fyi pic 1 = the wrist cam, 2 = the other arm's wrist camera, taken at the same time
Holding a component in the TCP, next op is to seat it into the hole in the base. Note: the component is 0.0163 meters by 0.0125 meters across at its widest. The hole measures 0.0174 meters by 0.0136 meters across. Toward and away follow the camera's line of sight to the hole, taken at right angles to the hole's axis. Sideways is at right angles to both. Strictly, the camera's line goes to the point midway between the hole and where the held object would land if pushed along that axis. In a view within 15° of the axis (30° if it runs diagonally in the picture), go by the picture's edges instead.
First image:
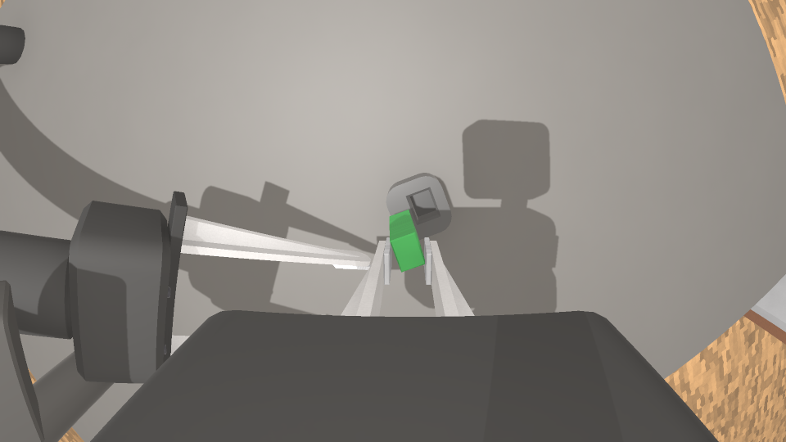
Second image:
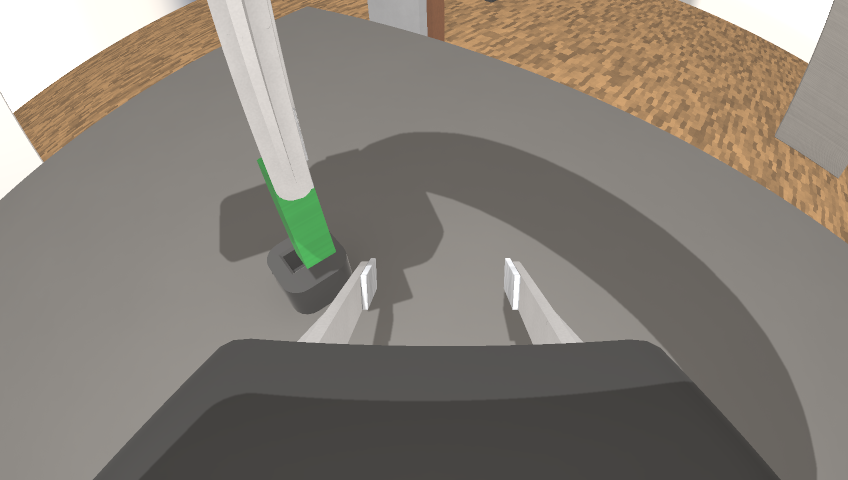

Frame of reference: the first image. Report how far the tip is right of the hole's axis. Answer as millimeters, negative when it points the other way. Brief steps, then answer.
Tip at [403, 224], hole at [423, 206]
Gap along the axis ≈ 12.3 mm
Pushed straight in, it lands at [403, 220]
Its miss has a component of 19.6 px left
Scale that way ≈ 1.55 px/mm
Offset = 19.6 / 1.55 = 12.6 mm
Final answer: -12.6
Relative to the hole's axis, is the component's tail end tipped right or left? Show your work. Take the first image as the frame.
Tip at [403, 224]
50 mm back along its center line: [407, 247]
If it were straight, that would be at [402, 249]
The difference has a component of 4.8 px right
At about 2.05 px/mm, that's 4.8 / 2.05 = 2.3 mm
Its tail end leans asin(2.3 / 50) = 3° that way, so its tip points left
Final answer: Right
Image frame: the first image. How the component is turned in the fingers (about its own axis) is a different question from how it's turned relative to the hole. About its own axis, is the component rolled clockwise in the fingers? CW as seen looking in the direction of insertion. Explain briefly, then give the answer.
Across its tip, its midline runs from [394, 227] to [412, 221]
Square in the fingers, that would run from [394, 225] to [412, 224]
So it's rolled about 19° counterclockwise
Final answer: No
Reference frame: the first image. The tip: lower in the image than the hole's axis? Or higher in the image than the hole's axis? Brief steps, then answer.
Tip at [403, 224], hole at [423, 206]
Gap along the axis ≈ 12.3 mm
Pushed straight in, it lands at [403, 220]
Its miss has a component of 14.3 px down in the image
Scale that way ≈ 1.52 px/mm
Offset = 14.3 / 1.52 = 9.4 mm
Final answer: Lower
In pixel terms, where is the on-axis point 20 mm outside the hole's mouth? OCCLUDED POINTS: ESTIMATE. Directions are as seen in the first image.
[424, 212]
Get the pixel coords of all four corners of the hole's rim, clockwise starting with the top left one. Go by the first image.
[408, 197], [428, 189], [438, 215], [418, 222]
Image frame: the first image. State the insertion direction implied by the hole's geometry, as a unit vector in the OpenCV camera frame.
[0.04, -0.23, 0.97]
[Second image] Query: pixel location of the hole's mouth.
[301, 254]
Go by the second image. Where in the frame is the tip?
[316, 253]
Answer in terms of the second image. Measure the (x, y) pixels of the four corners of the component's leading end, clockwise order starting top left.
[298, 254], [324, 239], [334, 252], [308, 268]
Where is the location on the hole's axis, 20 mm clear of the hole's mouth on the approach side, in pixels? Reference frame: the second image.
[291, 229]
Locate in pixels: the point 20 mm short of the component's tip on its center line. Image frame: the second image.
[305, 225]
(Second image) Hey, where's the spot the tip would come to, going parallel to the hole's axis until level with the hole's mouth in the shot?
[321, 268]
